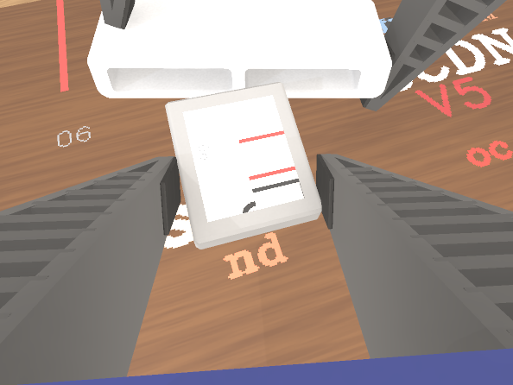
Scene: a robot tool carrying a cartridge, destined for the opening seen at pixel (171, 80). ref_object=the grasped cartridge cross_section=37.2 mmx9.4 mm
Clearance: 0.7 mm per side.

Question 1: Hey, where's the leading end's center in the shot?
[225, 97]

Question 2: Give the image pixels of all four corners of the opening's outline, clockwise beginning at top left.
[105, 67], [231, 68], [232, 92], [113, 92]

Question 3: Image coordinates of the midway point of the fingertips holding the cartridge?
[249, 177]

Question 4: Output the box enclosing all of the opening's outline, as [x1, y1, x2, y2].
[105, 67, 232, 92]

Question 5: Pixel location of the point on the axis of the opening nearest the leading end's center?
[169, 96]

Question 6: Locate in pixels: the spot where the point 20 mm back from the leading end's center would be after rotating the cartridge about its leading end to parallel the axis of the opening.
[224, 146]

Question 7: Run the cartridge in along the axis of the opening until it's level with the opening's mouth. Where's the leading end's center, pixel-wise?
[225, 82]

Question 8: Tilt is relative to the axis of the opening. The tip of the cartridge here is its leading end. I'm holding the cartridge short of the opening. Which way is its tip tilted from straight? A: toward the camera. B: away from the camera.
A

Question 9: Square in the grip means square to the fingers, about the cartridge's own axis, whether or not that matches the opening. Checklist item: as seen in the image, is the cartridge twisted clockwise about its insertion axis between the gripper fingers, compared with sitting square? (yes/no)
Yes

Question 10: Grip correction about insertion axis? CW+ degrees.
-2°

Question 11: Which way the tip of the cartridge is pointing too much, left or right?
It points too much to the left.

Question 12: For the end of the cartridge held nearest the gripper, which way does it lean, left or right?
right

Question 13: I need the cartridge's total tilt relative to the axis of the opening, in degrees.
20
